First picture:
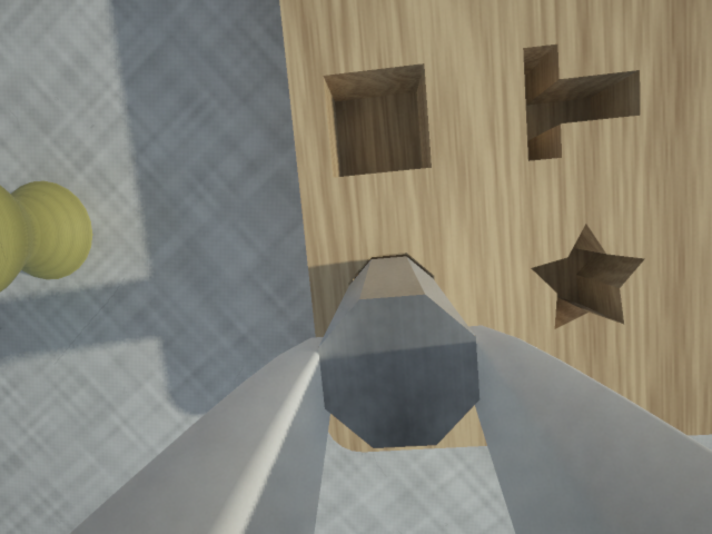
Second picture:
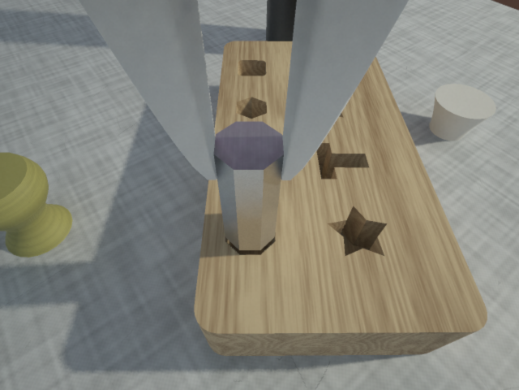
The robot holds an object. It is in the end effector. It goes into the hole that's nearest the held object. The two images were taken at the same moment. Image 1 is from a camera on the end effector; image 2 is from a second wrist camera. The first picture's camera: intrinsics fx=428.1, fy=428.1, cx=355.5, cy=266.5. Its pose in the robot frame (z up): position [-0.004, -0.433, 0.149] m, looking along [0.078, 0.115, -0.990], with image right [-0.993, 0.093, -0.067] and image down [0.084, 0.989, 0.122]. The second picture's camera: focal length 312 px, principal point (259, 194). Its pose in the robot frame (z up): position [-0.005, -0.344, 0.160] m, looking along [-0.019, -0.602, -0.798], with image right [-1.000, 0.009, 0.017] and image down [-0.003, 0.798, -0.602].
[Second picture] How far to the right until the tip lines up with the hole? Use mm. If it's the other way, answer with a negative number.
0
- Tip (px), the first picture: (392, 299)
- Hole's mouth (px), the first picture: (392, 296)
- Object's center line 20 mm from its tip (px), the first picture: (394, 319)
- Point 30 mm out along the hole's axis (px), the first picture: (395, 327)
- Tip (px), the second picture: (250, 228)
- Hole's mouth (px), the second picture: (250, 232)
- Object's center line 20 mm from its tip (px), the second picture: (249, 200)
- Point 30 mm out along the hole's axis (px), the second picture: (249, 189)
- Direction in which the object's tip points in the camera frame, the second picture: [-0.02, 0.60, 0.80]
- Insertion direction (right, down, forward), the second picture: [-0.02, 0.60, 0.80]
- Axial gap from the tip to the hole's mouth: 3 mm
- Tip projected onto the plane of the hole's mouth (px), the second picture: (250, 232)
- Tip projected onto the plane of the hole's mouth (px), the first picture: (392, 296)
